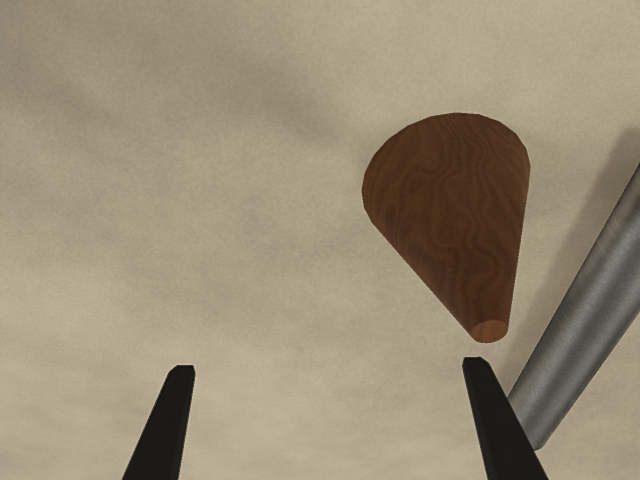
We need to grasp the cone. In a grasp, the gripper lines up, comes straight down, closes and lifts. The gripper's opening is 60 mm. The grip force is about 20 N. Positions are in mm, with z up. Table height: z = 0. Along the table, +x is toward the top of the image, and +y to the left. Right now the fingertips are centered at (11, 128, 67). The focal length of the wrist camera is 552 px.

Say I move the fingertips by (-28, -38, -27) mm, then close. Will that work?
No

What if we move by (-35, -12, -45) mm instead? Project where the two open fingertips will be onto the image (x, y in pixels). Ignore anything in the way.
(268, 317) and (451, 312)
